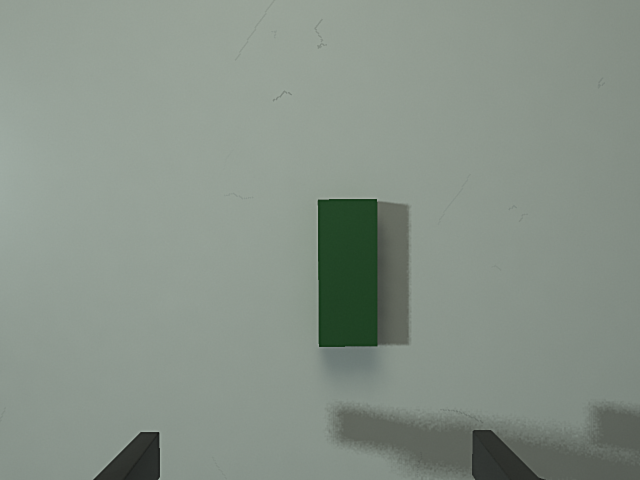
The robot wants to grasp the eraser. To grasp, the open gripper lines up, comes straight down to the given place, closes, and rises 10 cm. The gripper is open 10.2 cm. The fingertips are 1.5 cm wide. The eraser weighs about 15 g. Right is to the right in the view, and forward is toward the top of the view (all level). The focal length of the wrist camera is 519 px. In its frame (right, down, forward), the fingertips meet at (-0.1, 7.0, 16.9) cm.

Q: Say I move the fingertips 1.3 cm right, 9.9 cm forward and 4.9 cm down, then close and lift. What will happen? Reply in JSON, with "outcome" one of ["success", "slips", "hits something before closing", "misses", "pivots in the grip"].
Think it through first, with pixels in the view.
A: Open fingertips: (224, 166) and (469, 166)
Their height above the table: 0.7 cm
Way in: clear.
Between the pads: nothing. They close 0.6 cm to the side of it.
Answer: {"outcome": "misses"}
